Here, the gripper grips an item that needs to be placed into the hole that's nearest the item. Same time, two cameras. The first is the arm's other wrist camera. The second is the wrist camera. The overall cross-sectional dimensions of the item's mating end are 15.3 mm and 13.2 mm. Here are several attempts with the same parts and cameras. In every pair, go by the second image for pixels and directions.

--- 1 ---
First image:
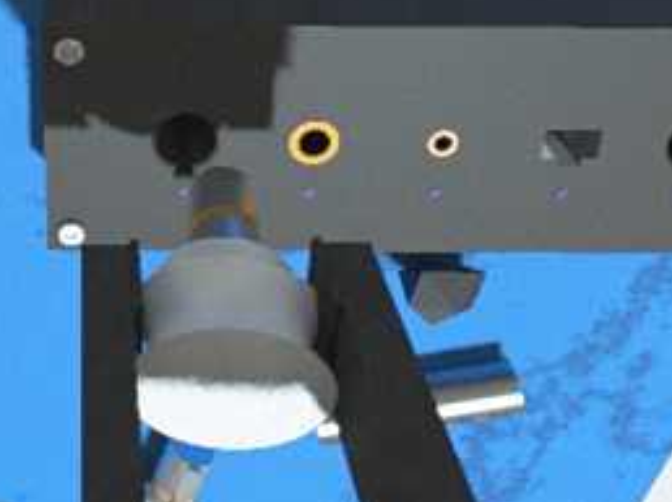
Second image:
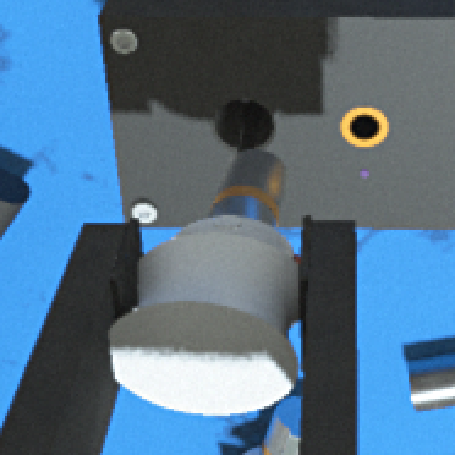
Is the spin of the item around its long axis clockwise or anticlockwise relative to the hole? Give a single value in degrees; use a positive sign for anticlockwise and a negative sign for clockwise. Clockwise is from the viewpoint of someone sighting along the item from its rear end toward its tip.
0
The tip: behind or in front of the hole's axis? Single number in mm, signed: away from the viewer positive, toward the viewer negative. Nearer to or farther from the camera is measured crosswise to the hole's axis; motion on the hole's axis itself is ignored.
-2.9

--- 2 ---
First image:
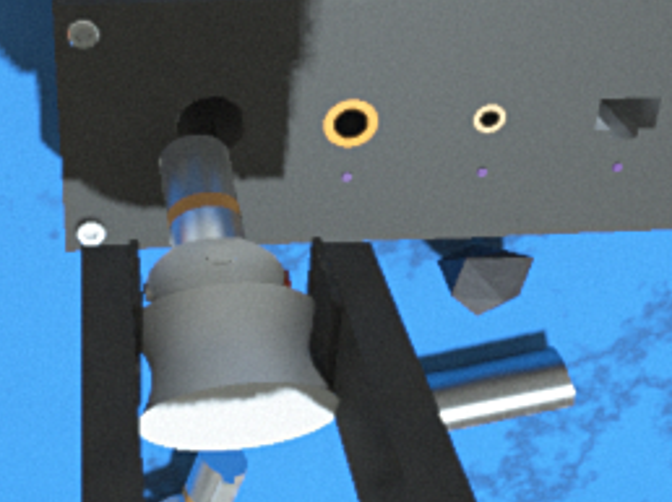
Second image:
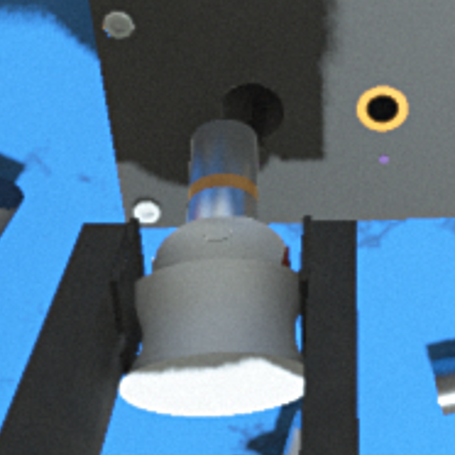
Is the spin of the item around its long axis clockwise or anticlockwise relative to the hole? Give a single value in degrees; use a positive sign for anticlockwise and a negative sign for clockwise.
-2
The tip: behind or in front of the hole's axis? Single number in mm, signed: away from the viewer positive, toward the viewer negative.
+1.3

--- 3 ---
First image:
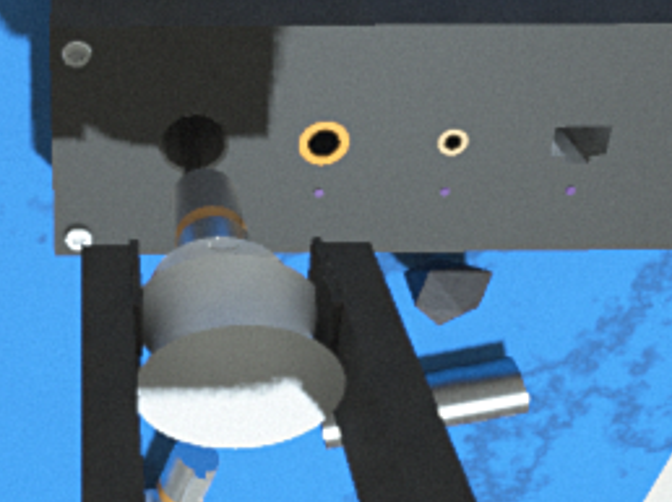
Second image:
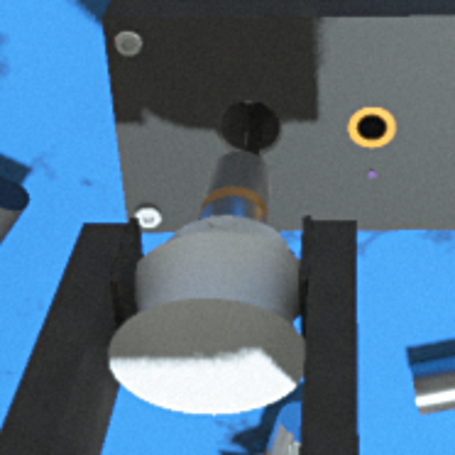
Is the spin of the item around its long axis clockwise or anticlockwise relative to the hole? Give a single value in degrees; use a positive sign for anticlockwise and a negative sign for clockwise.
0
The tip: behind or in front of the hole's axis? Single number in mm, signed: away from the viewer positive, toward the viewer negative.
0.0
